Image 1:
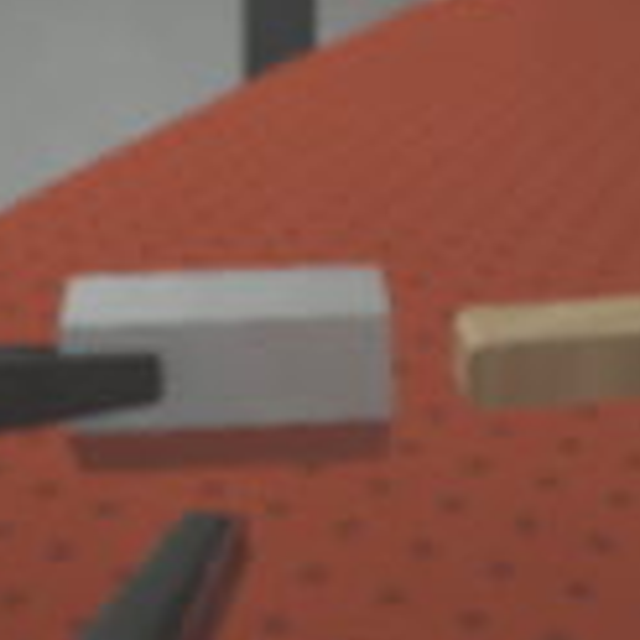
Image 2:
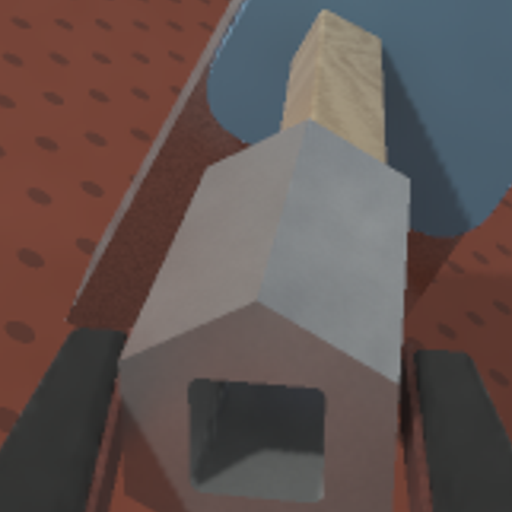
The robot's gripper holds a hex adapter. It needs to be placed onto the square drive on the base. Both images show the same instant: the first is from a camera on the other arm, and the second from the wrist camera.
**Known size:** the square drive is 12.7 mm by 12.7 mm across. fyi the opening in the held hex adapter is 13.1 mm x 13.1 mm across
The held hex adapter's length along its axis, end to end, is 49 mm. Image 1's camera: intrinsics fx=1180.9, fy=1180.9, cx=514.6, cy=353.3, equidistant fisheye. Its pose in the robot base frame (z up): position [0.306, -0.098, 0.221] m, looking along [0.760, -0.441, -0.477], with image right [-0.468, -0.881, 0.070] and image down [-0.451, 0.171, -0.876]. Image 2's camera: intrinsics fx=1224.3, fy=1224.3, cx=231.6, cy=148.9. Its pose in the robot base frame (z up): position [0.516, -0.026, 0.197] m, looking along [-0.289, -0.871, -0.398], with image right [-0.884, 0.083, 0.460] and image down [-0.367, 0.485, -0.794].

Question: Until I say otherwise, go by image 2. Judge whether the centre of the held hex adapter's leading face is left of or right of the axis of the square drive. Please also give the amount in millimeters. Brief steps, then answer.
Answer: Leading end at (306, 225), square drive at (327, 190)
Gap along the axis ≈ 12.2 mm
Pushed straight on, it lands at (310, 186)
Its miss has a component of 17.5 px left
Scale that way ≈ 7.08 px/mm
Offset = 17.5 / 7.08 = 2.5 mm
Answer: left, 2.5 mm
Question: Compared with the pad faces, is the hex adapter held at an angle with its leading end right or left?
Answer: right
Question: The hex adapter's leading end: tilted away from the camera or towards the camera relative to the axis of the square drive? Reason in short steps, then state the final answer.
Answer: If it were straight, the hex adapter would be seen about 27° from end-on
It's seen about 26° from end-on
Its tail end leans 27 - 26 = 1° towards the camera, so its leading end points away from the camera
Answer: away
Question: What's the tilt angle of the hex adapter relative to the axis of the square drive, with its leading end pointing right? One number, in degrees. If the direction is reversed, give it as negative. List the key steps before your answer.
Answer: Leading end at (306, 225)
30 mm back along its center line: (279, 341)
If it were straight, that would be at (295, 350)
The difference has a component of 16.4 px left
At about 9.09 px/mm, that's 16.4 / 9.09 = 1.8 mm
Its tail end leans asin(1.8 / 30) = 3° that way, so its leading end points right
Answer: 3
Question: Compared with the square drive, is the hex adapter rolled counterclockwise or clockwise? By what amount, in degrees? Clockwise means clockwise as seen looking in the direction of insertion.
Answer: counterclockwise, 28°
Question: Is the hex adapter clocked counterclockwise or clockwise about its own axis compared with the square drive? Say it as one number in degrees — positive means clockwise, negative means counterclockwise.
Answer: -28
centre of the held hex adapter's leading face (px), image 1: (382, 363)
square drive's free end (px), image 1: (461, 361)
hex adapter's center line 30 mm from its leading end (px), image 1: (193, 371)
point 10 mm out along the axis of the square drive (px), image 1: (399, 366)
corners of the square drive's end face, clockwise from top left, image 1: (454, 316), (471, 347), (467, 406), (452, 373)
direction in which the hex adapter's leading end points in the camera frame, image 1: [0.97, -0.04, 0.22]
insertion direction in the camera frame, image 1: [0.96, -0.08, 0.28]
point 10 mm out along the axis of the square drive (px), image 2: (325, 222)
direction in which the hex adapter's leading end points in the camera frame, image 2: [0.16, -0.37, 0.92]
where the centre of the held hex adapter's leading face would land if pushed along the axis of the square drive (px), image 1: (457, 357)
